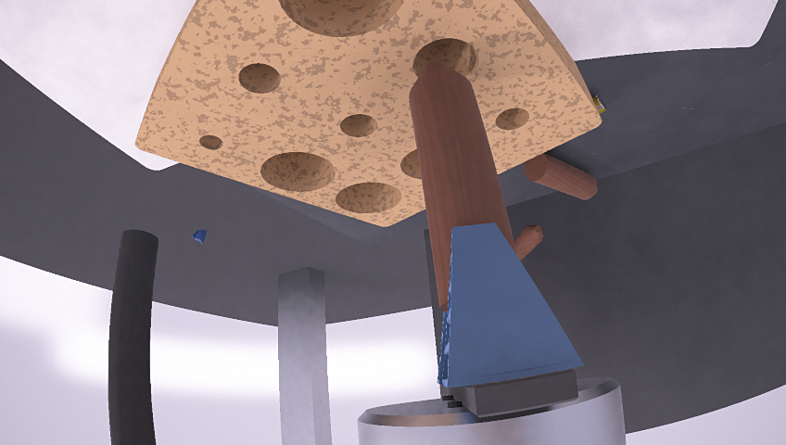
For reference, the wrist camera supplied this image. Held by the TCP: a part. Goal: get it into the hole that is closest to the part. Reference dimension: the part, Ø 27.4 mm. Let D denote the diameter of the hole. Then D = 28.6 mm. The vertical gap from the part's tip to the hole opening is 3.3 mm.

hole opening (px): (445, 63)
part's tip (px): (434, 69)
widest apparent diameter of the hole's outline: 62 px
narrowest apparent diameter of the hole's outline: 44 px
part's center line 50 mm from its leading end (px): (455, 159)
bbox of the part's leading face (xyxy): [424, 61, 445, 77]
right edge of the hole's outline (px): (476, 57)
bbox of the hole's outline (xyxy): [414, 39, 476, 84]
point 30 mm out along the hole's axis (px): (457, 112)
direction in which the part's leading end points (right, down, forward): [-0.09, -0.90, 0.43]
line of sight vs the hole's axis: 43.8 degrees
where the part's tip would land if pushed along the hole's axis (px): (433, 64)
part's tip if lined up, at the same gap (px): (447, 68)
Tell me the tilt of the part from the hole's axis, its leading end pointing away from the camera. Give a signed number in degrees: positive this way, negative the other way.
1.3
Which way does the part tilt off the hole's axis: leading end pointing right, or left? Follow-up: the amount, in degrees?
left, 1.3 degrees
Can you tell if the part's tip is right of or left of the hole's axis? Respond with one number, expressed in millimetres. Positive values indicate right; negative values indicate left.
-5
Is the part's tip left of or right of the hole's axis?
left
